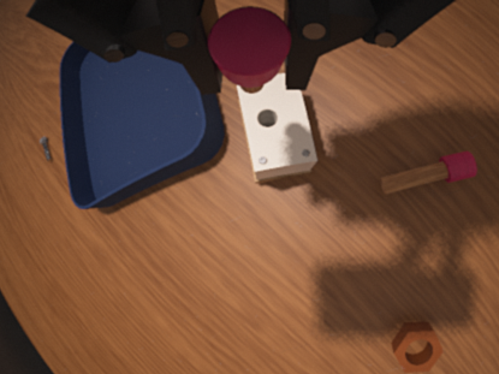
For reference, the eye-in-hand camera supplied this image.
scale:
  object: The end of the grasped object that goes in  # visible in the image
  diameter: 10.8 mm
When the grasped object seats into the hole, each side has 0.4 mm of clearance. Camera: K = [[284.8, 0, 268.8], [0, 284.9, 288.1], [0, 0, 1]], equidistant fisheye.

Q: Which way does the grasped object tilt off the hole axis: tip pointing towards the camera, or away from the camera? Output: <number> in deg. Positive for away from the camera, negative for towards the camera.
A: 19.6
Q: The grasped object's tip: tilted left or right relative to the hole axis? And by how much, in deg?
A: 1.4 deg left
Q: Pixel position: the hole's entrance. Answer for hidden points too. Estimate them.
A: (267, 117)
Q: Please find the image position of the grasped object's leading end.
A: (251, 82)
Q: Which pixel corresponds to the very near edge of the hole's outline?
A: (268, 127)
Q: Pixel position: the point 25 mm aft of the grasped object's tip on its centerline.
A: (251, 71)
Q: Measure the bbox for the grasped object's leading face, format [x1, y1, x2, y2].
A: [239, 70, 264, 93]
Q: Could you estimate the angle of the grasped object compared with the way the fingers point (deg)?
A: 34.6
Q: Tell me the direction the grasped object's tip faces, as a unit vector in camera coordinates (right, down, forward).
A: [-0.05, -0.54, 0.84]
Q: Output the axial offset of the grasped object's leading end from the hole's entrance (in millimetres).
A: 45
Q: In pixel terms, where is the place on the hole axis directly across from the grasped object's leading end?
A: (268, 81)
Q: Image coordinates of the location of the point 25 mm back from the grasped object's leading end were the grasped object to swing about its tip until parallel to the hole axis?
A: (248, 50)
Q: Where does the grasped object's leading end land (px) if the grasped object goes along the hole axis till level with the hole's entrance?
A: (255, 117)
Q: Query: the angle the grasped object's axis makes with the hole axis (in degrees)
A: 19.7
